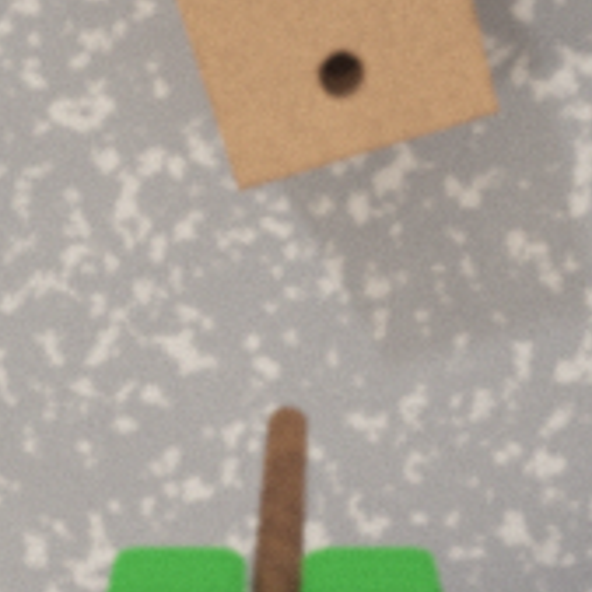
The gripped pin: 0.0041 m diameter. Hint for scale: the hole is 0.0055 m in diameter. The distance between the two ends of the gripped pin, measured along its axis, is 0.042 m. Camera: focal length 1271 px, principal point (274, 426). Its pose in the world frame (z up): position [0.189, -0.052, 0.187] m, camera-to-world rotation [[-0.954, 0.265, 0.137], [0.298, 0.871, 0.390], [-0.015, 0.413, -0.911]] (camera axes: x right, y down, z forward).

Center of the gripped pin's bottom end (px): (287, 424)
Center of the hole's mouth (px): (341, 75)
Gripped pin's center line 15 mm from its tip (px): (283, 495)
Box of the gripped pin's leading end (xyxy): [266, 406, 308, 443]
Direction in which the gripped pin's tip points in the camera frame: [0.04, -0.41, 0.91]
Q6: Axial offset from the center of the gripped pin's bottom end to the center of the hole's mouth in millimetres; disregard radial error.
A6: Can't tell exactly from nearly end-on: about 30 to 46 mm. A look from the side would settle it.
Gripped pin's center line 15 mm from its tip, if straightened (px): (286, 495)
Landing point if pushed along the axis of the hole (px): (289, 305)
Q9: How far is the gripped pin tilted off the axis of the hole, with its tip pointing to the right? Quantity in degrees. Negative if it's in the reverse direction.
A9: 1
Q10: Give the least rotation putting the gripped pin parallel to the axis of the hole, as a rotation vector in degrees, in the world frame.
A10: [0, -1, 0]
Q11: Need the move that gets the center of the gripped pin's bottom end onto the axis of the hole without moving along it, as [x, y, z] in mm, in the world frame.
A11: [-14.0, -24.9, 0.0]
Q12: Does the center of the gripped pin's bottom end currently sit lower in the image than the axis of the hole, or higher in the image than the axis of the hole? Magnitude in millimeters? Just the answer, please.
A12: Lower, 27.9 mm
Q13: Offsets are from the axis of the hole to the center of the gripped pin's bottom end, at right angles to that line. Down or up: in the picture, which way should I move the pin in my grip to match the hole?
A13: up
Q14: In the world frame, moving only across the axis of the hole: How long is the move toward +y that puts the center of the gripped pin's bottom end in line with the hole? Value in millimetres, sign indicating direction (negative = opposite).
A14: -24.9
